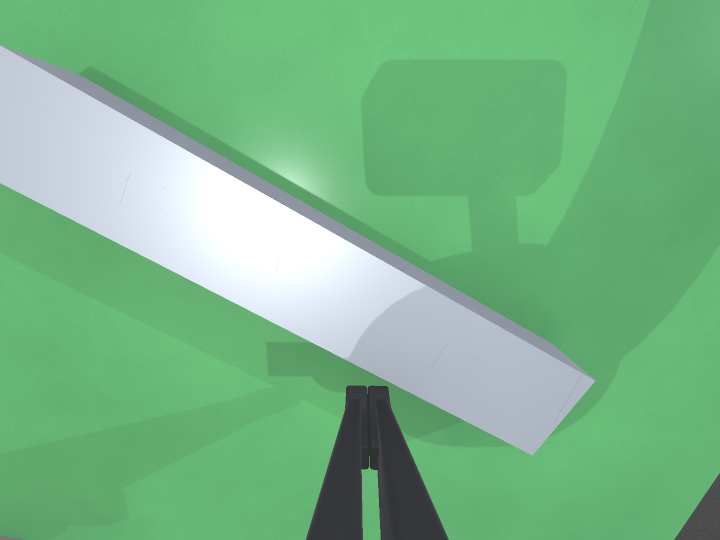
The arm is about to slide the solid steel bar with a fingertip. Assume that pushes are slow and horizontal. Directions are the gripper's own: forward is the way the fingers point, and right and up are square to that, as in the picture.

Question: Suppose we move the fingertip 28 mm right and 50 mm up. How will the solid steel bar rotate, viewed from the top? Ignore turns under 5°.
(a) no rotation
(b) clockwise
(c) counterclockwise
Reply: c

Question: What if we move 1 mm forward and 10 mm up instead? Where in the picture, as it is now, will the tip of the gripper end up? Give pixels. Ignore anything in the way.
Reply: (367, 367)

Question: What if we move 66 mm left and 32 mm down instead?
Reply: (182, 471)
